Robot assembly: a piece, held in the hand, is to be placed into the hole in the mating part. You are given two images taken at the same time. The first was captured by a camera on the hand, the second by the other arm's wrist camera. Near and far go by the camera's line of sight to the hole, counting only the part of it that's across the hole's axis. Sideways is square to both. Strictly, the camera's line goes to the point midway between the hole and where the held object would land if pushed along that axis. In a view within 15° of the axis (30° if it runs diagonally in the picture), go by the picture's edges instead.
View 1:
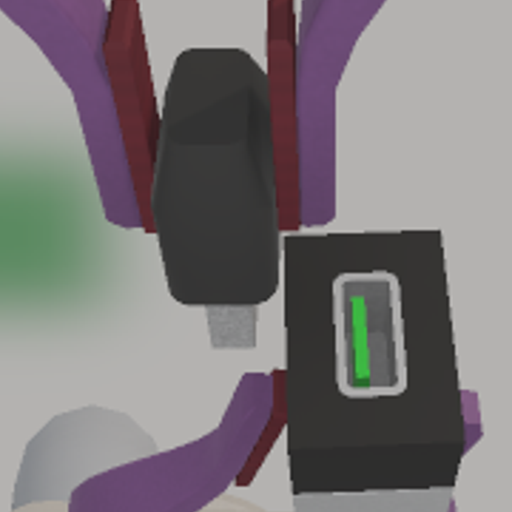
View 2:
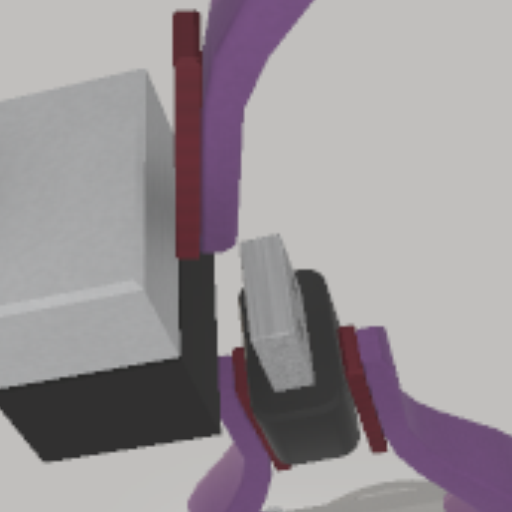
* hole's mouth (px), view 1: (369, 332)
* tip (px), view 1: (236, 301)
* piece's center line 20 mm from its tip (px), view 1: (220, 177)
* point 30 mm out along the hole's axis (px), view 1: (377, 158)
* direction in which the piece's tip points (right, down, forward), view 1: [-0.01, 0.62, 0.78]
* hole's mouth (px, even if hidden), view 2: (132, 338)
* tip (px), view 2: (265, 285)
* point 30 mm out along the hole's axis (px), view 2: (210, 471)
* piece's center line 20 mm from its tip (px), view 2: (301, 372)
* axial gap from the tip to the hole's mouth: 1 mm
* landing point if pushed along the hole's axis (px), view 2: (263, 281)
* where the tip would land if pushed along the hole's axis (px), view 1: (237, 304)
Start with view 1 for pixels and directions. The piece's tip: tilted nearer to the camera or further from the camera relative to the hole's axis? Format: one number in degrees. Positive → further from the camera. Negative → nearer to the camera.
-5
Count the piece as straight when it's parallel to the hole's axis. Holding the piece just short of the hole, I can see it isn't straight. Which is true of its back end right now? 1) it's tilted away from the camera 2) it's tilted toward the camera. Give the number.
1
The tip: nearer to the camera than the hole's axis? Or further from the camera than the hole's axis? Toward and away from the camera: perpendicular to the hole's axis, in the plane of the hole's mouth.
further
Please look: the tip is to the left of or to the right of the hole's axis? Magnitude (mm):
14 mm left
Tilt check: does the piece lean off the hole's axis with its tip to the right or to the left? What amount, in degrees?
1 degree left
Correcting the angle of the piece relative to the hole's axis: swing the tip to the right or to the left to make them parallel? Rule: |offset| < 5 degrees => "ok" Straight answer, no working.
ok
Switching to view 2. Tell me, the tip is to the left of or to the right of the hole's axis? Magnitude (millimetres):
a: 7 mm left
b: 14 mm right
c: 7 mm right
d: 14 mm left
b
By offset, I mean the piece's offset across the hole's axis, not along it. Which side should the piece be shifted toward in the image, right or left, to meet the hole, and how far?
Left, 14 mm
